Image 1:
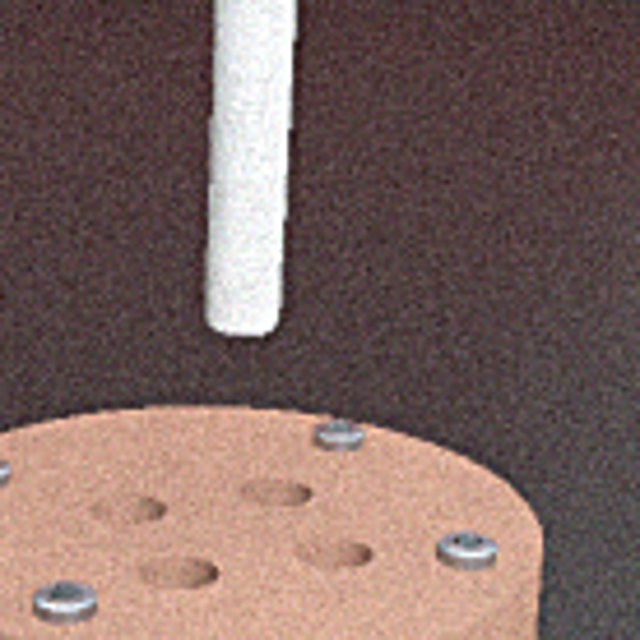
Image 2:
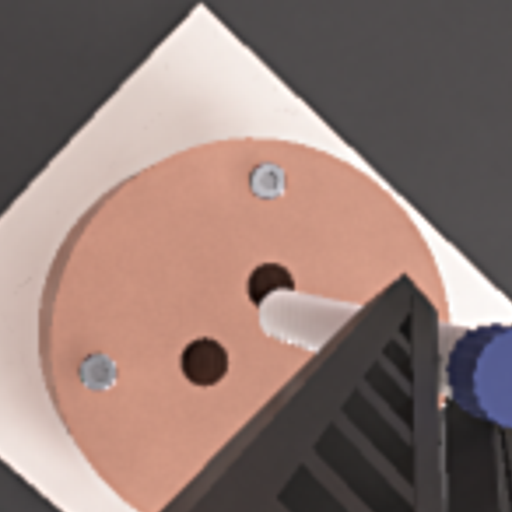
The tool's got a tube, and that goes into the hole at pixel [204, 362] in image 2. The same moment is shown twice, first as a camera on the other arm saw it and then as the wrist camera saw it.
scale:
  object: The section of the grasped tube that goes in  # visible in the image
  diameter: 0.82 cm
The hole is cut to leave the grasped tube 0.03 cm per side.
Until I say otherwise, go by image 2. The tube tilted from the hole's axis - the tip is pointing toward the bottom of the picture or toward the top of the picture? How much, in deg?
2° up
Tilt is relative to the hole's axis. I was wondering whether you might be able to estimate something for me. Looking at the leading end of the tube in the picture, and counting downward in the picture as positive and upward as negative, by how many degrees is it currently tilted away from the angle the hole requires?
-2°
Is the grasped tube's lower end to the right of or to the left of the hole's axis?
Right
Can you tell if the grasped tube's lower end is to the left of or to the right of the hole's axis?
Right
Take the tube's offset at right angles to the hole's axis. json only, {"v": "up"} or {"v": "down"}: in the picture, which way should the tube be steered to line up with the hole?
{"v": "down"}
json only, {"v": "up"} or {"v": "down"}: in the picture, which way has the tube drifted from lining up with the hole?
{"v": "up"}
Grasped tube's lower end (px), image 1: (241, 322)
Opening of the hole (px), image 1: (129, 509)
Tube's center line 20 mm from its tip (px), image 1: (249, 148)
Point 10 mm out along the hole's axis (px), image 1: (129, 427)
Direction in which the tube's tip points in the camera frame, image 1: [-0.04, 0.90, 0.43]
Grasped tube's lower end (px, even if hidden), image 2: (281, 314)
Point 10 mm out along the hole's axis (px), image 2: (214, 366)
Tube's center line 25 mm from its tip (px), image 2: (325, 326)
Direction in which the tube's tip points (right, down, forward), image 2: [-0.37, -0.02, 0.93]
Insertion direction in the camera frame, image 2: [-0.34, 0.02, 0.94]
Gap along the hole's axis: 21.4 mm
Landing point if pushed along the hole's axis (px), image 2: (254, 310)
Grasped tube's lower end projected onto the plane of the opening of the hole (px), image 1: (236, 499)
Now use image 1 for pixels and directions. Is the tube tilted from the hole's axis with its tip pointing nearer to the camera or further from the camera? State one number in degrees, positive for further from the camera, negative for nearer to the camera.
3
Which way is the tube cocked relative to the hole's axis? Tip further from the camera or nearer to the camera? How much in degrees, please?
3° further
